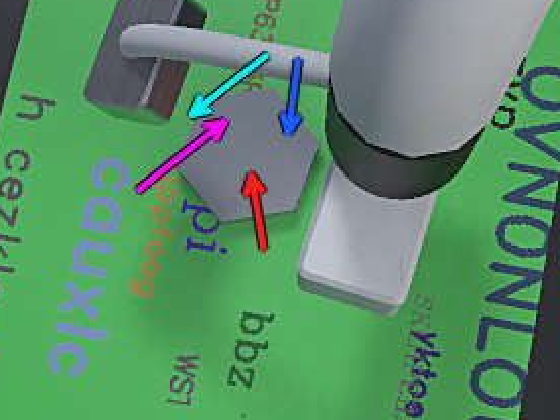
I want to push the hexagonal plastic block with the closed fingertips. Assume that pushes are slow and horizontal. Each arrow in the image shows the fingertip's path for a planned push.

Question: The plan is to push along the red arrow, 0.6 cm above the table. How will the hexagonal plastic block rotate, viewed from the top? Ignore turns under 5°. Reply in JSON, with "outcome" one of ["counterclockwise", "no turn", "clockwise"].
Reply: {"outcome": "no turn"}
